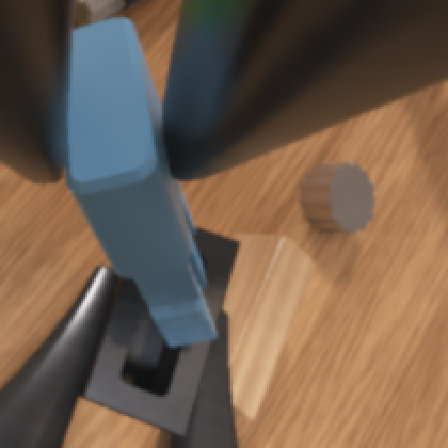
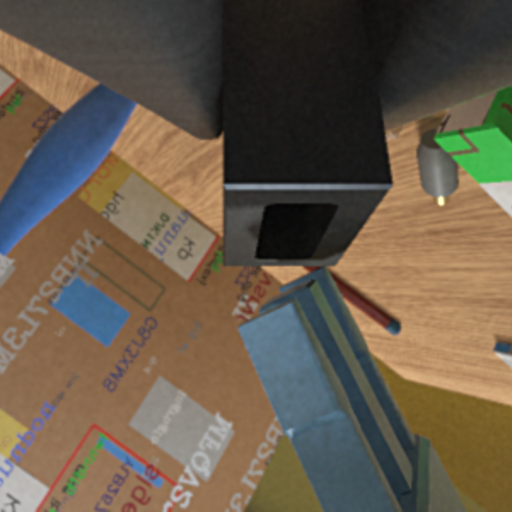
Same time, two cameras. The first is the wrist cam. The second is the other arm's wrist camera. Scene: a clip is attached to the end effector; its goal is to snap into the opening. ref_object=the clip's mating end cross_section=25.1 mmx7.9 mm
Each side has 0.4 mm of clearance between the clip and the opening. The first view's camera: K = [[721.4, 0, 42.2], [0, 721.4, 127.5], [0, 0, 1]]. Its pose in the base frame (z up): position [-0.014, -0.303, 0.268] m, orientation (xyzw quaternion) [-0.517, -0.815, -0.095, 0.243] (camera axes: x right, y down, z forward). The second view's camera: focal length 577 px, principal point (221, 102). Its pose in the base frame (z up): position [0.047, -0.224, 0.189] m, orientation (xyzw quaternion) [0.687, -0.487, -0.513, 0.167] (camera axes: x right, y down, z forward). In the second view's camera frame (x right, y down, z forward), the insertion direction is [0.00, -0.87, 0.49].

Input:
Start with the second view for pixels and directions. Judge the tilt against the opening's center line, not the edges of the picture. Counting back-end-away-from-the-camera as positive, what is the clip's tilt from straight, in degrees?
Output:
18 degrees

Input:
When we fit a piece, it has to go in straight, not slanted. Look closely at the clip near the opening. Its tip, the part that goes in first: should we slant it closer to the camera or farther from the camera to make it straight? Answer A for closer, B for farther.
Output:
B

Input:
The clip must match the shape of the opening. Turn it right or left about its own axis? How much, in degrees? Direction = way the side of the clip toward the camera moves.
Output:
26 degrees right

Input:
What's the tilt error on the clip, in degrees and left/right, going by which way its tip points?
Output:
24° left

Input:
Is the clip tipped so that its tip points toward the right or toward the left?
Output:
Its tip points toward the left.

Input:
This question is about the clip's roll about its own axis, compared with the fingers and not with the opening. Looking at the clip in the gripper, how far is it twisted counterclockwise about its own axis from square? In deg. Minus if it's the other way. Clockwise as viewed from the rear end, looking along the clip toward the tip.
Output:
0

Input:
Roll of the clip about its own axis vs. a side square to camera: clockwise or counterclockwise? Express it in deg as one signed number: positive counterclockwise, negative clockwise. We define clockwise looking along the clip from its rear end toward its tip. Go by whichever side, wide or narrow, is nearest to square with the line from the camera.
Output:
19

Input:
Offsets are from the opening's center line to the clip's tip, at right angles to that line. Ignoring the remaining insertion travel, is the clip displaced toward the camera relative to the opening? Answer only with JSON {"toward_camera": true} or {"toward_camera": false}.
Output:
{"toward_camera": false}

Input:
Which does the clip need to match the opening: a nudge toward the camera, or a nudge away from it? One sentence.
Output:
It needs a nudge toward the camera.
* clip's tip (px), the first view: (182, 281)
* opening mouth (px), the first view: (164, 317)
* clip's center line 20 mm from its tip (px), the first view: (154, 217)
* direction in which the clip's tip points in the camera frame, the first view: [0.35, 0.64, 0.69]
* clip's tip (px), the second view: (286, 292)
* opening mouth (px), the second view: (291, 235)
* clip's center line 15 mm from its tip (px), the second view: (339, 399)
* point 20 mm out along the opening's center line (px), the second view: (301, 402)
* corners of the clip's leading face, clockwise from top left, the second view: (236, 328), (282, 285), (325, 264), (292, 302)
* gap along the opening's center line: 6.3 mm
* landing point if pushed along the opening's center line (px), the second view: (284, 247)
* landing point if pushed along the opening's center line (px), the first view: (176, 286)

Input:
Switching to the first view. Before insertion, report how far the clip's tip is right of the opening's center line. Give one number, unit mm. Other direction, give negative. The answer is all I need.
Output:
2.4
